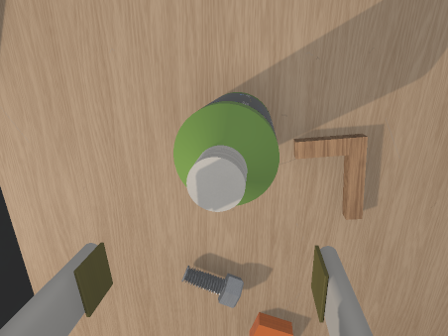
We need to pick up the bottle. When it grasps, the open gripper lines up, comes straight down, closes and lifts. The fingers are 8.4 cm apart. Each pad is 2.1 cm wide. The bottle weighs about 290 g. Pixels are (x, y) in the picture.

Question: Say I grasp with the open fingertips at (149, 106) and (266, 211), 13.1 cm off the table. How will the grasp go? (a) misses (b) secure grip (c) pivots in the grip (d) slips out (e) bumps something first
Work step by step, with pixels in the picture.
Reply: Way in: clear.
The fingers overlap it by 2.1 cm from their tips.
Width at the pads: 2.8 cm
Once gripped, the pads press on it head-on.
Weight: about 290 g
Center of mass: (232, 142), 0.0 cm horizontally from the middle of where it's gripped
The pads can hold that.
Answer: b
